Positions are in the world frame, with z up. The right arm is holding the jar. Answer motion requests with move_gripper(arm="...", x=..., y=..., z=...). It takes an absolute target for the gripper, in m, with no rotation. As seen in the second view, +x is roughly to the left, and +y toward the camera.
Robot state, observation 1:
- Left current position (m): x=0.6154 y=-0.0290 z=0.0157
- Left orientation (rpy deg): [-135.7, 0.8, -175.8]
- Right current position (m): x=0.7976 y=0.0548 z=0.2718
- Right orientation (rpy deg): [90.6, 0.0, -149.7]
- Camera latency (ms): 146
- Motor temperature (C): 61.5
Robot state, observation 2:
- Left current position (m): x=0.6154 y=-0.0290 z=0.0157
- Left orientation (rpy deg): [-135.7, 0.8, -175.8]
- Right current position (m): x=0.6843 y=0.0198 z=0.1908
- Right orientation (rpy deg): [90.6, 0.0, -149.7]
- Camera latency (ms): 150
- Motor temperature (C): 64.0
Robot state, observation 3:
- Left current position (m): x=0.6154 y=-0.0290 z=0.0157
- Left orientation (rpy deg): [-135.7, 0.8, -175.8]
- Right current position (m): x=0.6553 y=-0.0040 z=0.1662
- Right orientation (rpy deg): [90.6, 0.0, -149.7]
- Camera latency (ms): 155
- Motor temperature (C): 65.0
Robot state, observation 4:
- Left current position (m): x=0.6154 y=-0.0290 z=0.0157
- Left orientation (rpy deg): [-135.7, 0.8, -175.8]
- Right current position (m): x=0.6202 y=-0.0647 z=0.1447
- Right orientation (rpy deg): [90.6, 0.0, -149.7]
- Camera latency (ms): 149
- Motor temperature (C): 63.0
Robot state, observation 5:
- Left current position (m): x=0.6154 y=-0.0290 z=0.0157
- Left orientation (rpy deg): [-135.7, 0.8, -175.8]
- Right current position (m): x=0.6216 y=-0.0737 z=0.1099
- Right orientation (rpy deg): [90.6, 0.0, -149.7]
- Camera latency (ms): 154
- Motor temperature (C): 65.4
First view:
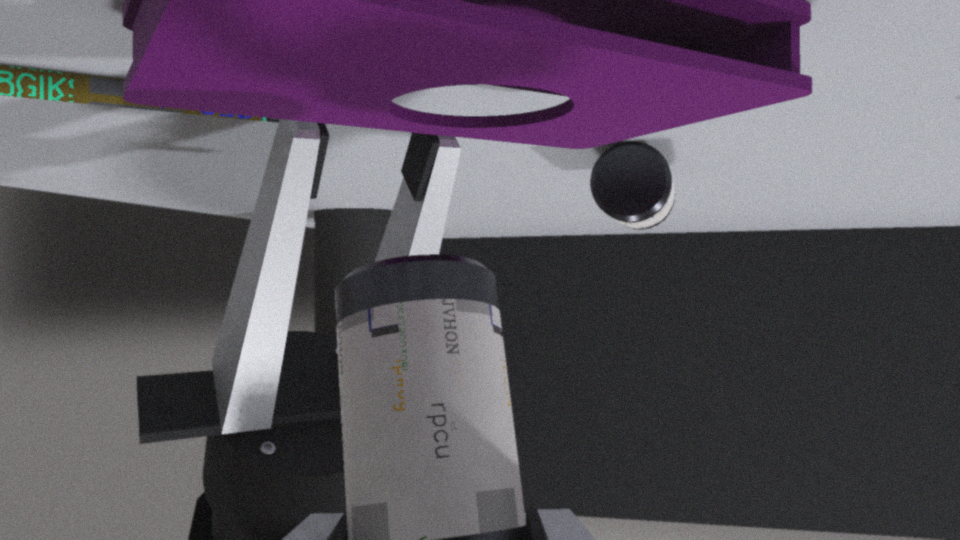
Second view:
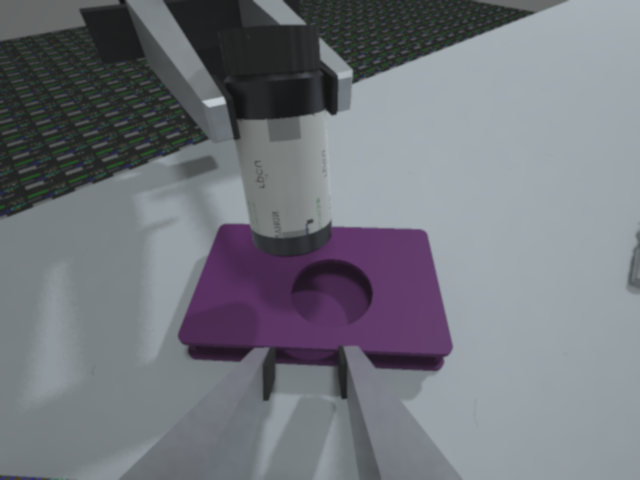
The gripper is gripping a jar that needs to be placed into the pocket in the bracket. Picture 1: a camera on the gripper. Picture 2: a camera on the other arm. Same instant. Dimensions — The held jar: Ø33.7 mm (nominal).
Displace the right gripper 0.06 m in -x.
move_gripper(arm="right", x=0.5616, y=-0.0737, z=0.1099)
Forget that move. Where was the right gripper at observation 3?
x=0.6553 y=-0.0040 z=0.1662
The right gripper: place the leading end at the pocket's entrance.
move_gripper(arm="right", x=0.6050, y=-0.0740, z=0.0722)
